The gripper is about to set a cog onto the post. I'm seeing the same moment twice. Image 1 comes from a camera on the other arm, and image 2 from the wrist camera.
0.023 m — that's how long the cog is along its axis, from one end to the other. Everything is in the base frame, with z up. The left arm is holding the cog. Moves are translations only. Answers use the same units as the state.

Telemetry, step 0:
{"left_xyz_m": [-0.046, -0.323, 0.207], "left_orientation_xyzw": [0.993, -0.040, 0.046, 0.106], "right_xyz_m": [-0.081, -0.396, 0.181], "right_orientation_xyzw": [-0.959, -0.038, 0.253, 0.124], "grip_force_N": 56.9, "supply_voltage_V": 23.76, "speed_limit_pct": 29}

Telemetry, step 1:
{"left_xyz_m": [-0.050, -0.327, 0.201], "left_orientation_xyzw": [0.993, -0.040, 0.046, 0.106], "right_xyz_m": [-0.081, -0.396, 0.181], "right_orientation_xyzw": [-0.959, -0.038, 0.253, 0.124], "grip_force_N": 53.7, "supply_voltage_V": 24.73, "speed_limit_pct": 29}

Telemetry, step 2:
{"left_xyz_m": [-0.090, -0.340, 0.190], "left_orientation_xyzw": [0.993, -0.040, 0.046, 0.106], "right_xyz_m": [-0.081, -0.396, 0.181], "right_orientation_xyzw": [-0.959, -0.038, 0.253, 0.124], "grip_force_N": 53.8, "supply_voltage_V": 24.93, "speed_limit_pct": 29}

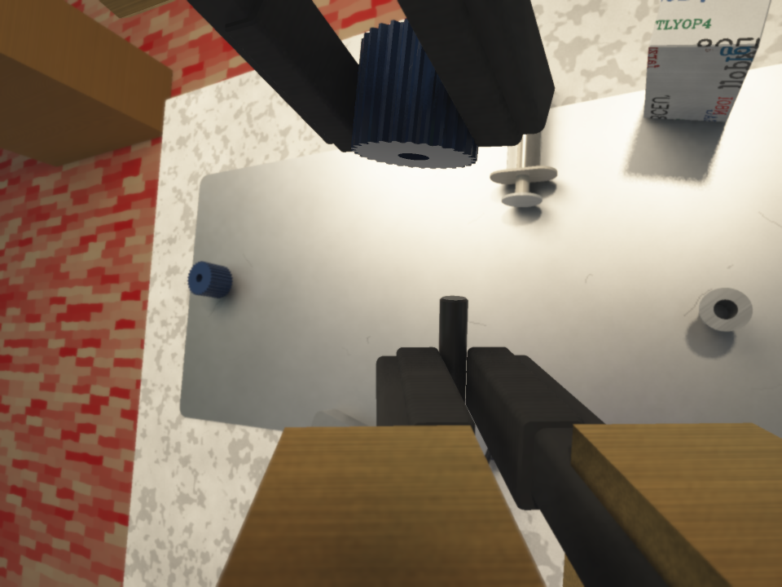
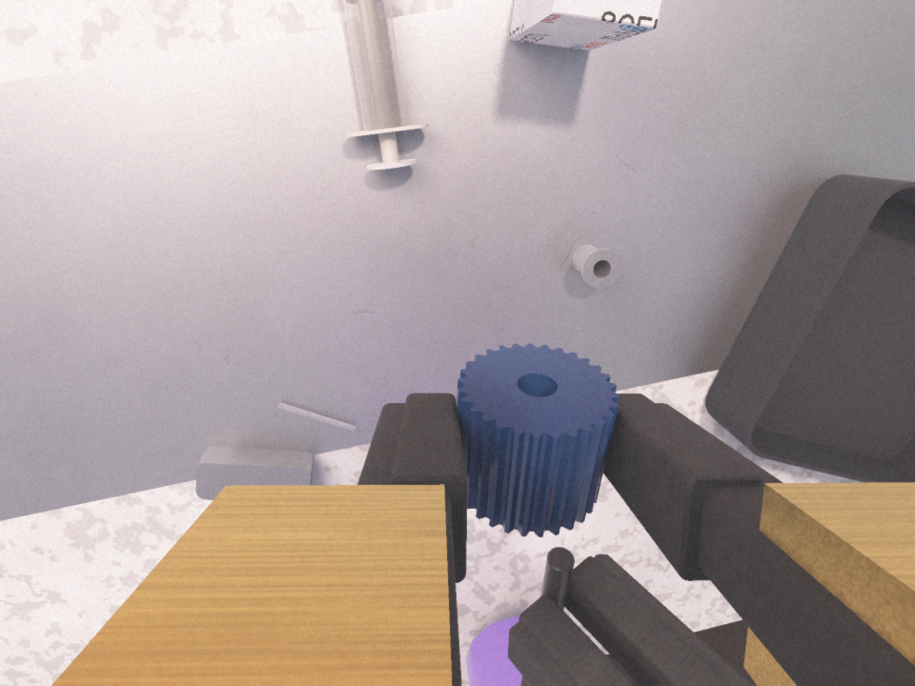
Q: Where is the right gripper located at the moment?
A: [-0.081, -0.396, 0.181]

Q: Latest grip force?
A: 53.8 N
